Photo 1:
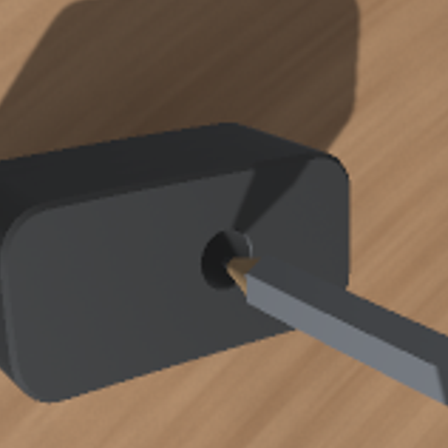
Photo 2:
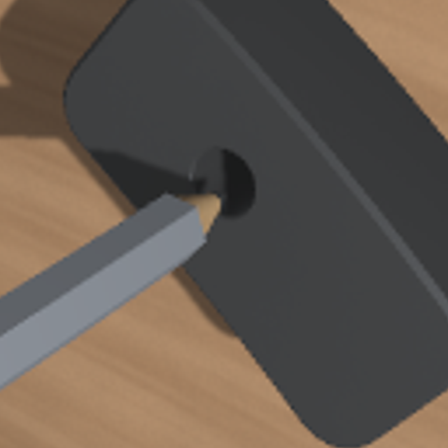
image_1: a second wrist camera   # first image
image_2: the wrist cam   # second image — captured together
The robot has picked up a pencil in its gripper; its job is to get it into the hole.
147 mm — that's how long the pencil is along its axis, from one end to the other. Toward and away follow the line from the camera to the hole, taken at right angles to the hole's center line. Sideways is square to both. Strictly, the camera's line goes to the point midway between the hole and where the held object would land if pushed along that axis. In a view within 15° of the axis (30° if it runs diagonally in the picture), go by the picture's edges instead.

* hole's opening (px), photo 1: [227, 259]
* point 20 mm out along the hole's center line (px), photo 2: [145, 234]

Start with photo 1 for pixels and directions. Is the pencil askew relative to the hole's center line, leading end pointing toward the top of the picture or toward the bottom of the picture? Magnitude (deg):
0 degrees
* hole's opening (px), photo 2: [222, 183]

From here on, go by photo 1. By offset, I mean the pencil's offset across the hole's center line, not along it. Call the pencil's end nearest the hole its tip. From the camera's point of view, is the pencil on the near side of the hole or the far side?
The near side.

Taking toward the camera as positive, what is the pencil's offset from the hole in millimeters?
1.1 mm
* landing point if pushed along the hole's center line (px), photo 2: [227, 192]
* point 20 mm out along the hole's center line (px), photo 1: [297, 294]
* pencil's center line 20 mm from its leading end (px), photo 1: [295, 296]
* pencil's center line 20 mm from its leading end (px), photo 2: [144, 248]
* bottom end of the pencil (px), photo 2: [223, 195]
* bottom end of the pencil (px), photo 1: [224, 261]
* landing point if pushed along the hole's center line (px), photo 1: [220, 259]
